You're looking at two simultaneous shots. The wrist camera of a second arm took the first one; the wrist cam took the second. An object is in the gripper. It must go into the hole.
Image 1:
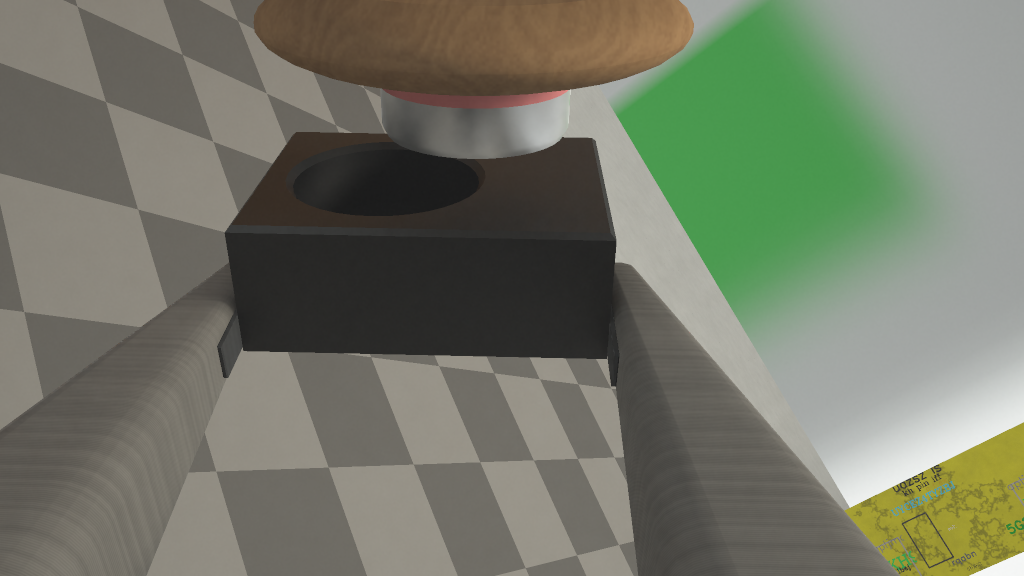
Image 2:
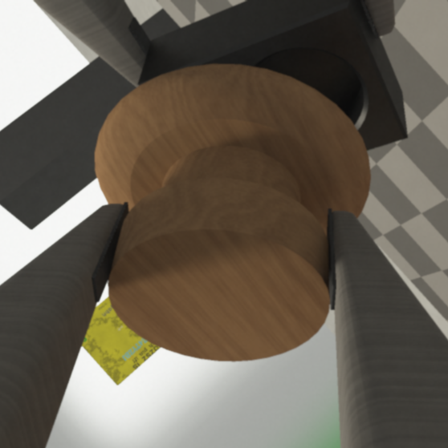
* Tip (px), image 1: (475, 129)
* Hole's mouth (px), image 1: (386, 175)
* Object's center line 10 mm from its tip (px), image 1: (475, 55)
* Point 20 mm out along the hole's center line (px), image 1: (379, 36)
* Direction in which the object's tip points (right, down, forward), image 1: [-0.02, 0.88, 0.47]
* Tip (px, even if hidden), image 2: (239, 133)
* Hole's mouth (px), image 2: (303, 103)
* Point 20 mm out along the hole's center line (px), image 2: (301, 163)
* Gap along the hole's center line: 8.7 mm
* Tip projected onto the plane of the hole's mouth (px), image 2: (242, 108)
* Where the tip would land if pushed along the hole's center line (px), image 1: (476, 188)

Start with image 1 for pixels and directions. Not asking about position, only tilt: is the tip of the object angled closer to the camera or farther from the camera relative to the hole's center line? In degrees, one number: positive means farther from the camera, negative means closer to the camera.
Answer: -1

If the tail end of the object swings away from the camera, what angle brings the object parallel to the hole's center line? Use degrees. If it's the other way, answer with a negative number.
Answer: -1

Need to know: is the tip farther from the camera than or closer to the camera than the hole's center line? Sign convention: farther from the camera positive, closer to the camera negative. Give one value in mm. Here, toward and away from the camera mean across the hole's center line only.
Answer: -5.5

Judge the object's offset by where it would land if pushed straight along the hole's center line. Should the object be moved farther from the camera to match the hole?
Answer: Yes

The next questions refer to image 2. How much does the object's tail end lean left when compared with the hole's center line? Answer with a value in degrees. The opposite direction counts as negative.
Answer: -1

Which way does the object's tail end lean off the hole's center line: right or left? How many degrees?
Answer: 1° right
